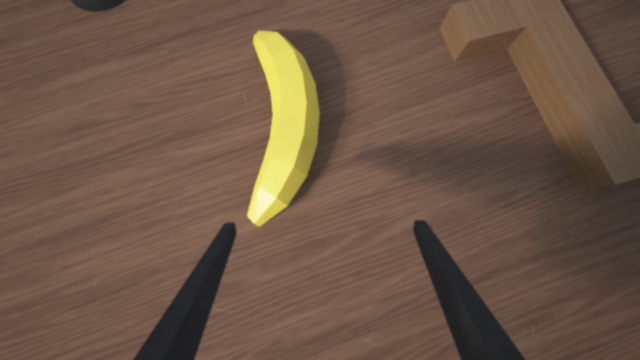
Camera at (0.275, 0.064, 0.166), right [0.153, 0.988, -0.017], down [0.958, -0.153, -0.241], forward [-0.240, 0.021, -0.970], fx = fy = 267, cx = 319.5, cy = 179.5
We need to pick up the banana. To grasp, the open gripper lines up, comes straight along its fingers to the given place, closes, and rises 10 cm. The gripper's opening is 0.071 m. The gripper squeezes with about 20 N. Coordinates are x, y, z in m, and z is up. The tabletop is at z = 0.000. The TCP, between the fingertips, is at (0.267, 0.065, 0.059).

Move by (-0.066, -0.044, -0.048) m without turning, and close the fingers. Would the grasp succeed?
No

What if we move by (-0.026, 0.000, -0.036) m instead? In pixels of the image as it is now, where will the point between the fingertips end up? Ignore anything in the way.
(317, 183)

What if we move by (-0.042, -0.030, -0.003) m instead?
(243, 142)

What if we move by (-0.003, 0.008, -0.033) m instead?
(338, 222)

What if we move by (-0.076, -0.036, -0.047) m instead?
(250, 120)
